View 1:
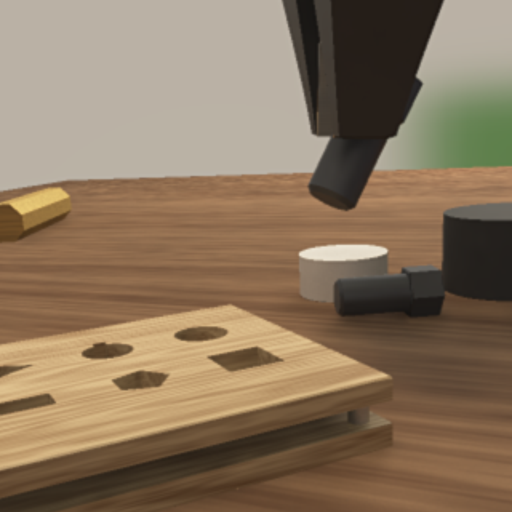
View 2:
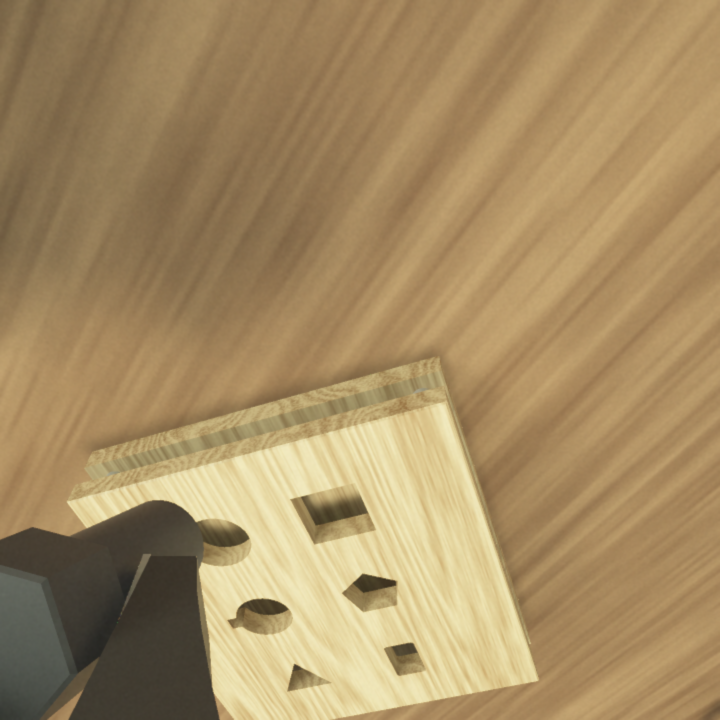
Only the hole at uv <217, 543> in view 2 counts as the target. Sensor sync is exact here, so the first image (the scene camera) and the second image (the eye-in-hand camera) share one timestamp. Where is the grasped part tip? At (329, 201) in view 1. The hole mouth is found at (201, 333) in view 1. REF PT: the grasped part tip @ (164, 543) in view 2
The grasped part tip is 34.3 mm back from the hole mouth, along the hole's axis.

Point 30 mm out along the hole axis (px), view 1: (192, 226)
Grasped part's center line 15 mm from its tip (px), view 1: (353, 150)
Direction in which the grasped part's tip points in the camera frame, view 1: [-0.43, 0.90, 0.03]
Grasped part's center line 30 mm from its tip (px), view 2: (37, 619)
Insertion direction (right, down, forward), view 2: [0.00, -0.54, 0.84]
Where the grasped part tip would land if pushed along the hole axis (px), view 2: (207, 410)
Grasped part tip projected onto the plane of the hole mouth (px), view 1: (332, 323)
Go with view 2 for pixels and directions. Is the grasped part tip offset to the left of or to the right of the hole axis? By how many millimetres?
Left, 9.2 mm
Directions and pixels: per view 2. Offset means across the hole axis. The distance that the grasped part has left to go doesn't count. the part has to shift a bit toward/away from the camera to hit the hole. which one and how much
away, 36.0 mm
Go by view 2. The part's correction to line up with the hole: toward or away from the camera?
Away
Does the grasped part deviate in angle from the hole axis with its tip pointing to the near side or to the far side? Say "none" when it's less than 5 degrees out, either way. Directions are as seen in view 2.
Far side
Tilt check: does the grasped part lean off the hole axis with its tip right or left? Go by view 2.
Right
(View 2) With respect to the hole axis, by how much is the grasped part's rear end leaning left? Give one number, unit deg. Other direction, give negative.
19
